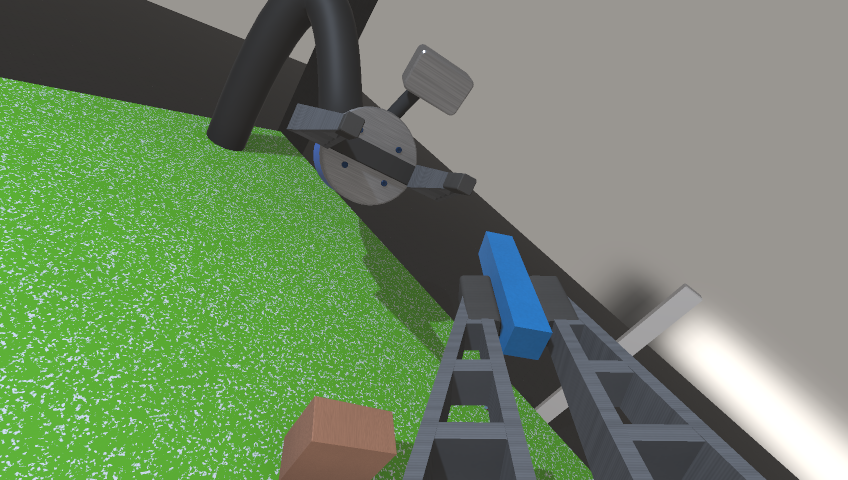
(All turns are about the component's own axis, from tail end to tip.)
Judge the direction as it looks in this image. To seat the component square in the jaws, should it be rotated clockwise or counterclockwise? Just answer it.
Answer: Counterclockwise
